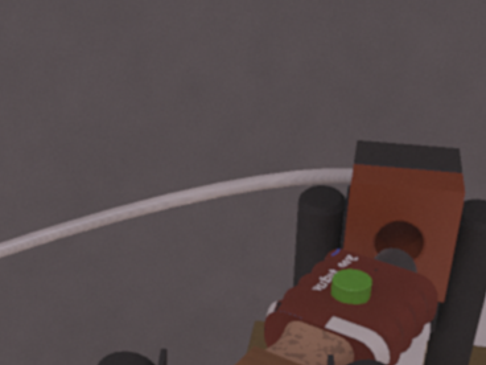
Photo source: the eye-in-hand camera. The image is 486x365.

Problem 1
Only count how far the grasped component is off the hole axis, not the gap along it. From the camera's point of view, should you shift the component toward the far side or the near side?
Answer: The near side

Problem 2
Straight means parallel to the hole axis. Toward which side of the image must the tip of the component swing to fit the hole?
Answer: Left
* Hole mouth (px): [398, 244]
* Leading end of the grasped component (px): [396, 268]
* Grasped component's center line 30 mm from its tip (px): [324, 344]
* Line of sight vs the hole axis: 28°
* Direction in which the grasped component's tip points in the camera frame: [0.56, -0.50, 0.66]
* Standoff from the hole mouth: 5.5 mm
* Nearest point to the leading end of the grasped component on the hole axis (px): [398, 257]
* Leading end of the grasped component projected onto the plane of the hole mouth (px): [396, 254]
